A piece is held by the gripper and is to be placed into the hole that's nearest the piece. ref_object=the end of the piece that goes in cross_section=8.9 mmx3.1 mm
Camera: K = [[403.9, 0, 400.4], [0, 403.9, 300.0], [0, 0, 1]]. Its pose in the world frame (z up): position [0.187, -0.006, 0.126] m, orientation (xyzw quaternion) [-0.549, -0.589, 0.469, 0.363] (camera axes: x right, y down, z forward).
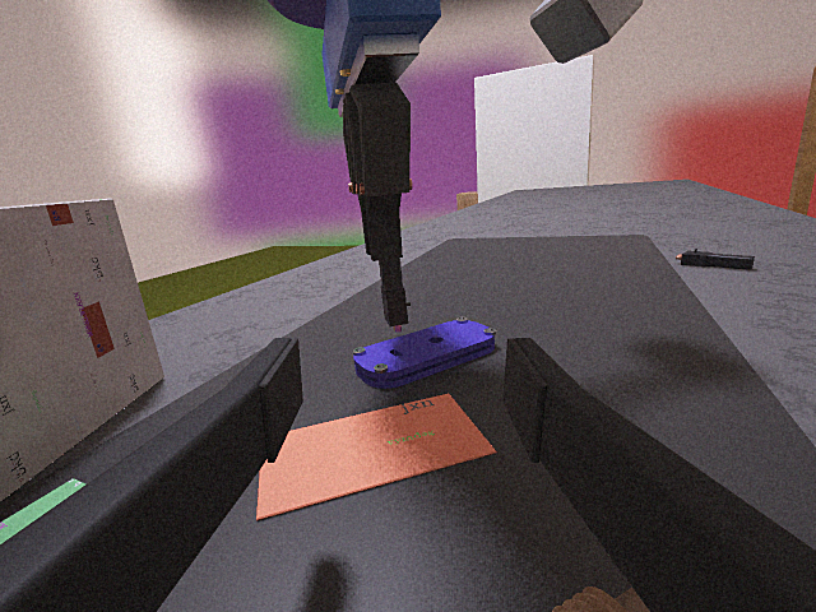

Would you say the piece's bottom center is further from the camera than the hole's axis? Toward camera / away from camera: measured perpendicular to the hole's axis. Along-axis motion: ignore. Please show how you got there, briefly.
Bottom at (397, 330), hole at (395, 353)
Gap along the axis ≈ 10.4 mm
Pushed straight in, it lands at (399, 348)
Its miss has a component of 4.1 px further from the camera
Scale that way ≈ 0.8 px/mm
Offset = 4.1 / 0.8 = 5.1 mm
Answer: Yes
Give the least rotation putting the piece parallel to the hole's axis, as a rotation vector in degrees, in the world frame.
[-1, 1, 0]
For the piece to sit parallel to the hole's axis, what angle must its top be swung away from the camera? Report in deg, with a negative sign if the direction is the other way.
-2
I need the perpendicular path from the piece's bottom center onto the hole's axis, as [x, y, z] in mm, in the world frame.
[5.4, -1.1, 0.0]
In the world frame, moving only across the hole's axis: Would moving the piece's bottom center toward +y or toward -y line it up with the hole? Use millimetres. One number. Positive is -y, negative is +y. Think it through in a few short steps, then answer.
Move to the right ≈ -2.0 mm, along [-0.18, 0.98, 0.00]
Move further from the camera ≈ -5.1 mm, along [-0.98, -0.18, 0.00]
y: -2.0 × 0.98 + -5.1 × -0.18 = -1.0 mm
Answer: 1.0
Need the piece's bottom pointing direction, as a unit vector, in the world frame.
[0.02, 0.02, -1.00]
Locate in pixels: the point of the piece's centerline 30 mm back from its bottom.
(390, 272)
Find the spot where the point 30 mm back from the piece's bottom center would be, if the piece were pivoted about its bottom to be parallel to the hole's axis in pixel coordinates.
(391, 273)
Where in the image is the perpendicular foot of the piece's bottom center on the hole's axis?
(393, 334)
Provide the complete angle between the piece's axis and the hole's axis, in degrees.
2 deg
